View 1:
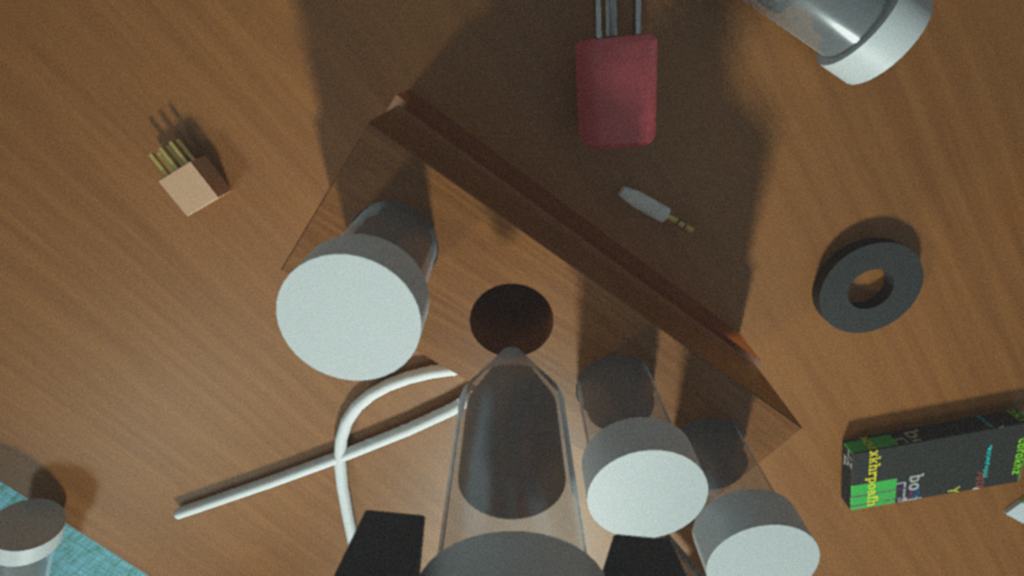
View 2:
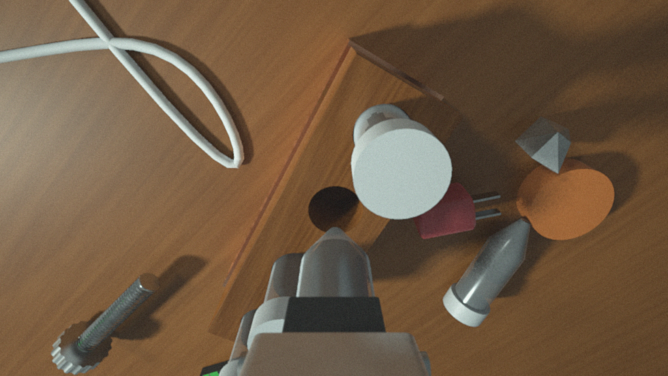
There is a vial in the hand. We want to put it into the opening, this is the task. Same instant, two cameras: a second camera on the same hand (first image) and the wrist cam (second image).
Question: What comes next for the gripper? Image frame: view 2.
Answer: It's lined up and straight, so slide it straight in.
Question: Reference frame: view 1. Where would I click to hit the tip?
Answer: (511,356)
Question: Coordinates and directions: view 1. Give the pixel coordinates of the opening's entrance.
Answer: (511,321)
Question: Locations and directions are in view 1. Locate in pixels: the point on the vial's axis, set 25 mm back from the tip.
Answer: (511,412)
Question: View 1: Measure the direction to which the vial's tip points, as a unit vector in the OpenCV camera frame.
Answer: [0.00, -0.43, 0.90]
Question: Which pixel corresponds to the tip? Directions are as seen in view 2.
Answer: (335,233)
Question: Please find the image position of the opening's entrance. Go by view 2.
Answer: (335,210)
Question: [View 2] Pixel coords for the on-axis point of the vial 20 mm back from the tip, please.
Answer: (335,261)
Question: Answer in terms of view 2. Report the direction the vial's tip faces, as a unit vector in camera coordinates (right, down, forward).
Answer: [0.00, -0.43, 0.90]
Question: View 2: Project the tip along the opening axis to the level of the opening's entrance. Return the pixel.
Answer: (335,210)
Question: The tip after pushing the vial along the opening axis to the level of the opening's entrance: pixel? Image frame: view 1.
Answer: (511,321)
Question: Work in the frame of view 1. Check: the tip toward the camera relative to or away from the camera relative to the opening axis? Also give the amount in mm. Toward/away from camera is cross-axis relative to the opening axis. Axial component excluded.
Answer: 0.2 mm away
